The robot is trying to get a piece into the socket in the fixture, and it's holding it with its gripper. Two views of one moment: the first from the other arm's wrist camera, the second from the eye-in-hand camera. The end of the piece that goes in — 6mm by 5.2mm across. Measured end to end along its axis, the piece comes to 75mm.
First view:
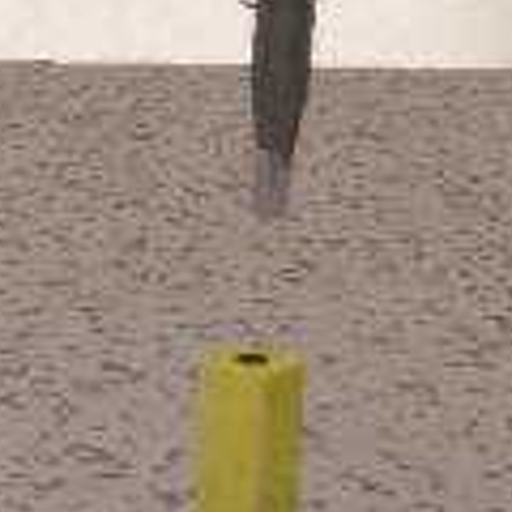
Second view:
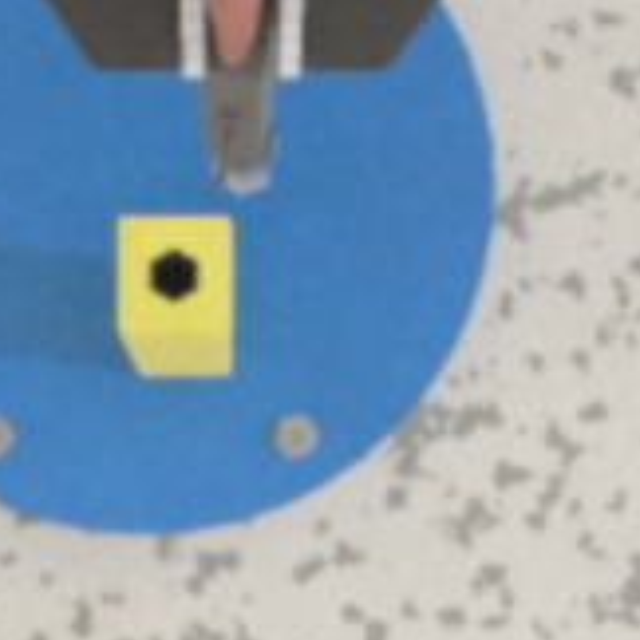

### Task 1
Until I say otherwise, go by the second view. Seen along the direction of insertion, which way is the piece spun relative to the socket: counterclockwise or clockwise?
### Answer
It's spun clockwise.
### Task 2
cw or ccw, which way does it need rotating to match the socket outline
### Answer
ccw
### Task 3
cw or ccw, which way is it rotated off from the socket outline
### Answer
cw
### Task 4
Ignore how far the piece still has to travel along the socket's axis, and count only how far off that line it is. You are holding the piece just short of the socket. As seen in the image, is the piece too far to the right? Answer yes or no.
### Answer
Yes
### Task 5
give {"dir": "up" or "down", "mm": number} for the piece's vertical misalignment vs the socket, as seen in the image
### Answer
{"dir": "up", "mm": 6.8}
